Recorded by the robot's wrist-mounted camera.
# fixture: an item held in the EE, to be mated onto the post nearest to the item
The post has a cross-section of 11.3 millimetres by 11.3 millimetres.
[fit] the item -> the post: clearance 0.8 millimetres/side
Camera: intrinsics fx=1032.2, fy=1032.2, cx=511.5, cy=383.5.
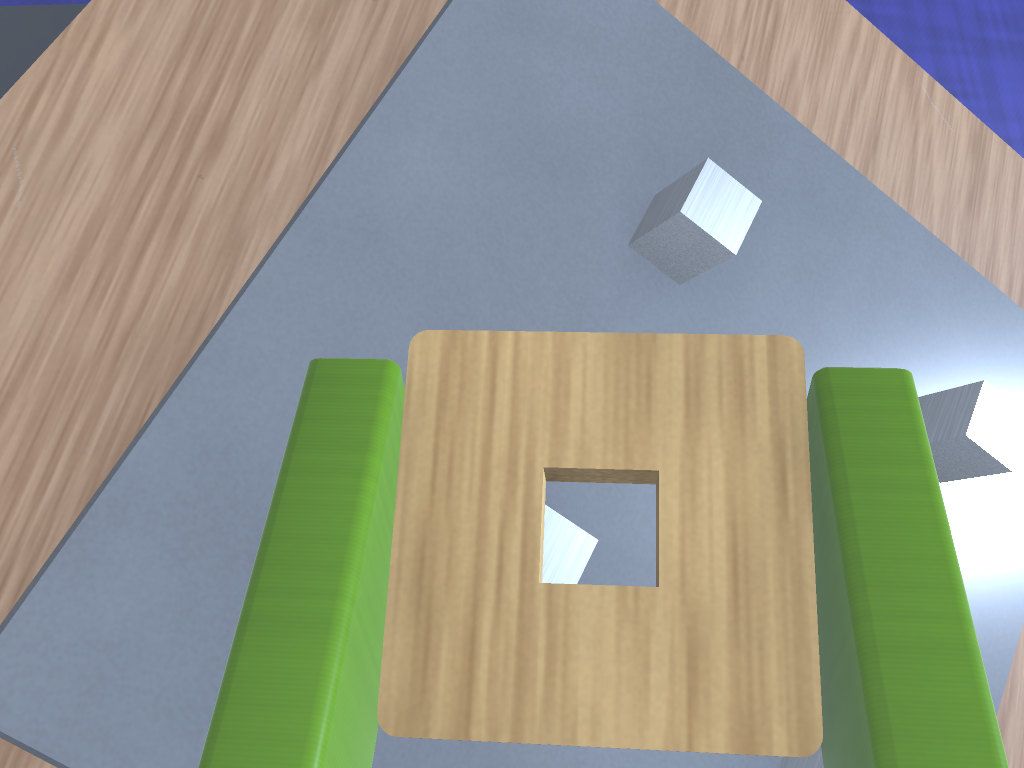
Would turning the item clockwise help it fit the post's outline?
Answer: Yes.

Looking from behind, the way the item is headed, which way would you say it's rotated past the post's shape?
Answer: Counterclockwise.

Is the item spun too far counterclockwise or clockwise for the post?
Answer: Counterclockwise

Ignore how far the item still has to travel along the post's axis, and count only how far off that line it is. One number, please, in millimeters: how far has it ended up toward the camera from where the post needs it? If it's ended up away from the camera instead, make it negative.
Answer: +1.2 mm

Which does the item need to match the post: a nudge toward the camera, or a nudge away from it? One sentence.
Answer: It needs a nudge away from the camera.

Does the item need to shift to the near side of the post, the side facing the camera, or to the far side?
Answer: far

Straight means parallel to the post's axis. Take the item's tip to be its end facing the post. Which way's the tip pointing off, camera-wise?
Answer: Away from the camera.

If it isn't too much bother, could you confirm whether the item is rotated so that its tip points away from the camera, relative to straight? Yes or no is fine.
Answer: Yes

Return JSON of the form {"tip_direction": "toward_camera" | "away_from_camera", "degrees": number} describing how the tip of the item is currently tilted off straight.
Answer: {"tip_direction": "away_from_camera", "degrees": 27}

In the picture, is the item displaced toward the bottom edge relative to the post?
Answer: No

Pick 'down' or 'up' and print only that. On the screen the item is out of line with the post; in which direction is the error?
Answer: up

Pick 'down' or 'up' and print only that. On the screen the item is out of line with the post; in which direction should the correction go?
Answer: down

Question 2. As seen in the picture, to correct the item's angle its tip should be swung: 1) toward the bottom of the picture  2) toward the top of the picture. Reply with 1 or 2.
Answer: 2

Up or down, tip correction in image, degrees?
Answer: Up 11°
